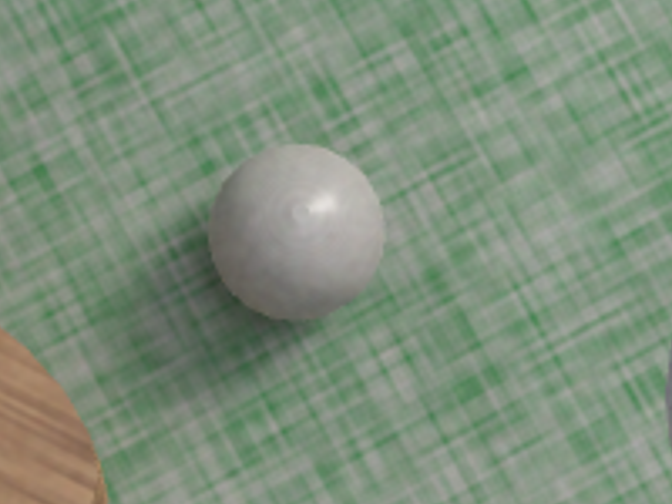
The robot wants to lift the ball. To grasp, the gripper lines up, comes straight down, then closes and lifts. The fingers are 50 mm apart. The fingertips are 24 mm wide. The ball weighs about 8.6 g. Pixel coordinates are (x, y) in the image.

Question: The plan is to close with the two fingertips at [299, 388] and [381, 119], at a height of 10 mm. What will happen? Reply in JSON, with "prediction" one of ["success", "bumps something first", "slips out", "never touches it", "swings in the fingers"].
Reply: {"prediction": "success"}
